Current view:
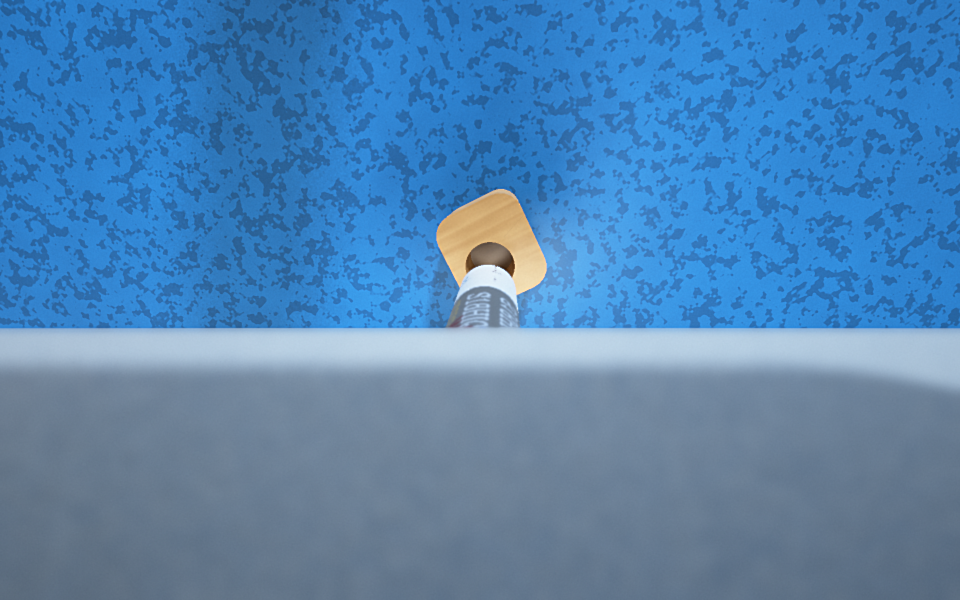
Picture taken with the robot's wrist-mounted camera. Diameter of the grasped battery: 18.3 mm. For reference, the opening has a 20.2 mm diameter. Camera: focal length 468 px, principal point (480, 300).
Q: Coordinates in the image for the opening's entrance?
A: (490, 266)
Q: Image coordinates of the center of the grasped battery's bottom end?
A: (487, 291)
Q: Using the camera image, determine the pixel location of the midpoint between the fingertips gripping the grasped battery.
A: (479, 355)
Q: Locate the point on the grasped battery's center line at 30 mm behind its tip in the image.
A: (484, 319)
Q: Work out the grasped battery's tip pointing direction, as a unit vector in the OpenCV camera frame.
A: [0.05, -0.27, 0.96]
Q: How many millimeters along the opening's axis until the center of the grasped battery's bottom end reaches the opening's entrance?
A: Unclear when looking along the axis: about 23 to 43 mm. A look from the side would help.
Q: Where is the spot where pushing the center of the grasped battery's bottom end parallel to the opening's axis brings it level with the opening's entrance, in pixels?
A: (490, 268)
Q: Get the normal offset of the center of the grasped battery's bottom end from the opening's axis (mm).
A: 0.8 mm
